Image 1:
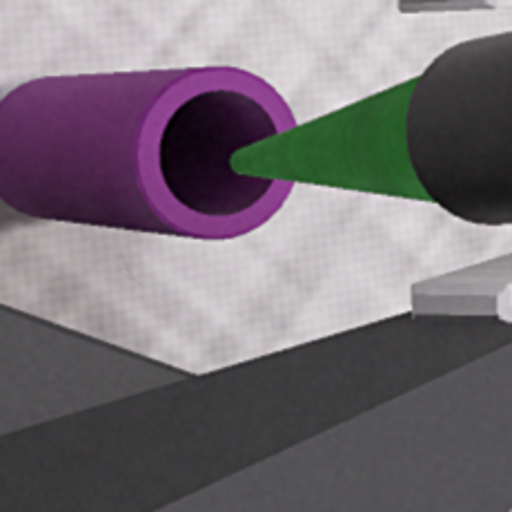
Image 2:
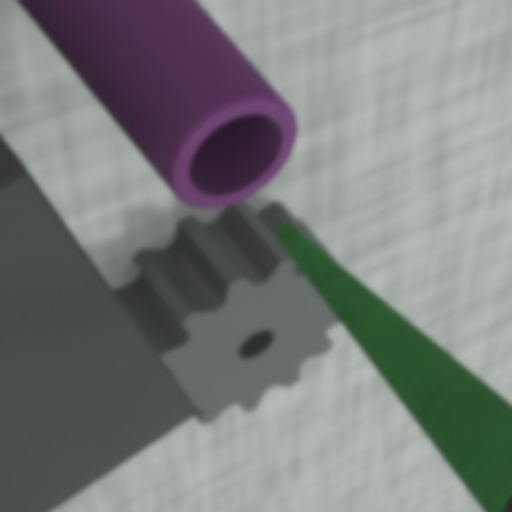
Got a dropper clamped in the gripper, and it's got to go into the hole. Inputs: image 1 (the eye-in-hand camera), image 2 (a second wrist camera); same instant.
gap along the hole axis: 13.9 mm
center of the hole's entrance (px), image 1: (220, 152)
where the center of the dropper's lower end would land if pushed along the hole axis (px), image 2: (214, 148)

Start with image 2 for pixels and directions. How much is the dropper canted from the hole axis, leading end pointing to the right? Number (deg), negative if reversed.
-3.5

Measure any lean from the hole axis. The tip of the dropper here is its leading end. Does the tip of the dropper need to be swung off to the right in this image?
Yes.
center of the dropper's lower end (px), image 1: (242, 161)
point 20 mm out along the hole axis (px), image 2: (335, 272)

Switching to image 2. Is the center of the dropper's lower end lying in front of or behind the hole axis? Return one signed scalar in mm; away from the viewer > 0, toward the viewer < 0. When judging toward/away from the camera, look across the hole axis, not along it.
-3.4

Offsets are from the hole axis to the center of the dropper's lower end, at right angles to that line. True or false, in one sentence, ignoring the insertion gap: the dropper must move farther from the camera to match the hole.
True, it must move farther from the camera.

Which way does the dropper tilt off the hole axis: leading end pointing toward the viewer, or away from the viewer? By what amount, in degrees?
1.4 deg away
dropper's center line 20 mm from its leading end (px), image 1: (340, 149)
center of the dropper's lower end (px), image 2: (283, 230)
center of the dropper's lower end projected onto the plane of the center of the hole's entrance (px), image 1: (183, 159)
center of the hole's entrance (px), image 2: (236, 155)
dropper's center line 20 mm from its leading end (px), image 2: (395, 347)
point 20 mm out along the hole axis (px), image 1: (310, 155)

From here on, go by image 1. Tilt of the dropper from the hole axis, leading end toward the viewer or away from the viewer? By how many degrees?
0.7 deg away

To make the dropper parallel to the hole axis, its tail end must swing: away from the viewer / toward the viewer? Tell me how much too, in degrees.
0.7 deg away
